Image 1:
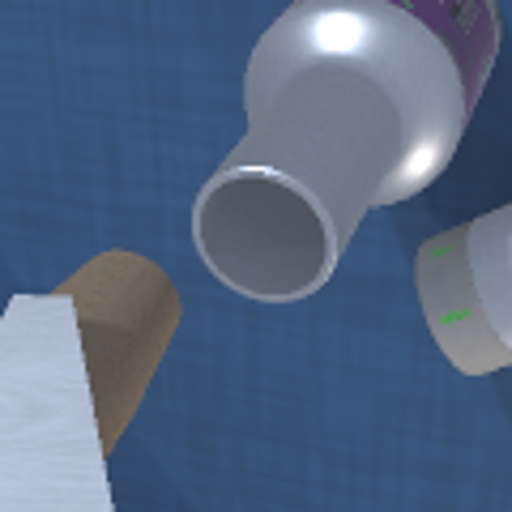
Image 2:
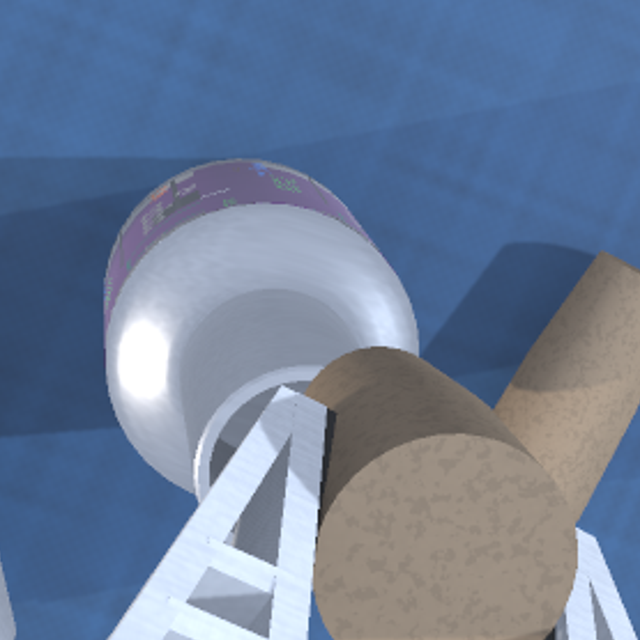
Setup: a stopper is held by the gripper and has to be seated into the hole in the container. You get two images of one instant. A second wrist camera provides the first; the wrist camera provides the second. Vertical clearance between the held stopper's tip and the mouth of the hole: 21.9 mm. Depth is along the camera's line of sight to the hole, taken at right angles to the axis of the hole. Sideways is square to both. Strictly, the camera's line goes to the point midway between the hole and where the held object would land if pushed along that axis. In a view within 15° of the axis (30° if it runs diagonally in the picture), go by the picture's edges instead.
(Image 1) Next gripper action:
Shift the stopper 10.5 mm right and 6.7 mm toward the camera. Then guide it straight in.
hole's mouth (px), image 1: (262, 237)
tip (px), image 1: (130, 298)
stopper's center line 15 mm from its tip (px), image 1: (84, 355)
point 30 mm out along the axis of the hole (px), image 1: (189, 344)
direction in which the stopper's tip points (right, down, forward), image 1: [0.38, -0.46, 0.80]
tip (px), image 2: (376, 423)
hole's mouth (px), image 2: (304, 470)
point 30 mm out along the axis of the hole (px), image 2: (336, 564)
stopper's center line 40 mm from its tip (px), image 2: (446, 561)
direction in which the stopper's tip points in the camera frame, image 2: [-0.26, -0.17, 0.95]
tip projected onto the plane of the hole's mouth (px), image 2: (348, 368)
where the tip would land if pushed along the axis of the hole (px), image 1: (186, 226)
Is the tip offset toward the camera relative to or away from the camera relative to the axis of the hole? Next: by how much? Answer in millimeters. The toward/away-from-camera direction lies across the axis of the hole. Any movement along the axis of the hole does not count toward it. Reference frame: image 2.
toward, 8.9 mm
